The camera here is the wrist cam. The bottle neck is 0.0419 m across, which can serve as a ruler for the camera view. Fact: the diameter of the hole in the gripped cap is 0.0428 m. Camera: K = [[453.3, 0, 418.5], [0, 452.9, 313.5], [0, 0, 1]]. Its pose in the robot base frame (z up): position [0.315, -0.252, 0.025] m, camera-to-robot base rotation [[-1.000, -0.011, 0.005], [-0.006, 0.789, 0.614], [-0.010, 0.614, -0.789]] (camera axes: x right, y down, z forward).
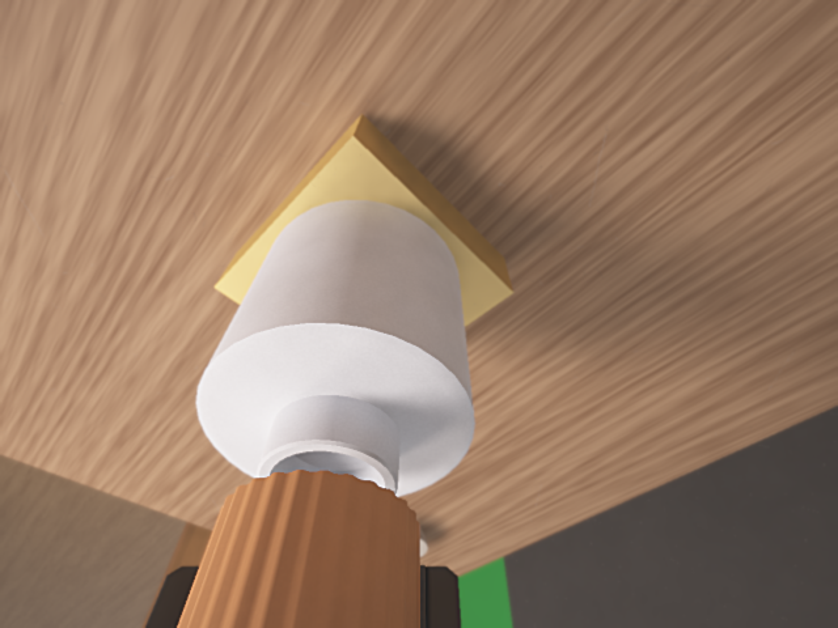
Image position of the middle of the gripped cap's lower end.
(322, 527)
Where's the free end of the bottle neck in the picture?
(327, 485)
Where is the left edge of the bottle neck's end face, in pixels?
(258, 476)
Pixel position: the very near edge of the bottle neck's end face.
(335, 445)
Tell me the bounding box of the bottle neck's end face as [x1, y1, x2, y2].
[259, 444, 394, 519]
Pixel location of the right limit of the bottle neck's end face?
(393, 494)
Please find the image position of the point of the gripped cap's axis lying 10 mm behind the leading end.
(314, 572)
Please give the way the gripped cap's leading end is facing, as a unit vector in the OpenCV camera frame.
[0.00, -0.60, 0.80]
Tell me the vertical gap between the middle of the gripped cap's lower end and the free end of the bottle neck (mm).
21.3 mm
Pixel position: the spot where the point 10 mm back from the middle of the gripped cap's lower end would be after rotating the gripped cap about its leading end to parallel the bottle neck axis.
(313, 572)
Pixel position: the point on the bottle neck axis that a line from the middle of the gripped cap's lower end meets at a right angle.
(313, 560)
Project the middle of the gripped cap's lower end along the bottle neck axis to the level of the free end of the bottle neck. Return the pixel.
(336, 450)
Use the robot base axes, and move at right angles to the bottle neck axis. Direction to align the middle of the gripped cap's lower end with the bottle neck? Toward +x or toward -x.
+x
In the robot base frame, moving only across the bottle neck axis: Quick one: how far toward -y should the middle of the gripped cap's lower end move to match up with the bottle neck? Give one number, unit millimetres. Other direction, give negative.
-17.3
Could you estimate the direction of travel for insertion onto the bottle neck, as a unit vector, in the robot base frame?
[0.00, 0.00, -1.00]
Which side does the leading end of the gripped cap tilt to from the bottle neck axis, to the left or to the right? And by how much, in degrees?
0°
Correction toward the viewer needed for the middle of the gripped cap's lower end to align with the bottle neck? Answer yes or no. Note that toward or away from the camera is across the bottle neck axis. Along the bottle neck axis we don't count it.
No
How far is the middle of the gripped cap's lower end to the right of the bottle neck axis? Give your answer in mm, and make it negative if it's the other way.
0.5
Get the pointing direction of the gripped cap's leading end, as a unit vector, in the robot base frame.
[0.01, 0.01, -1.00]
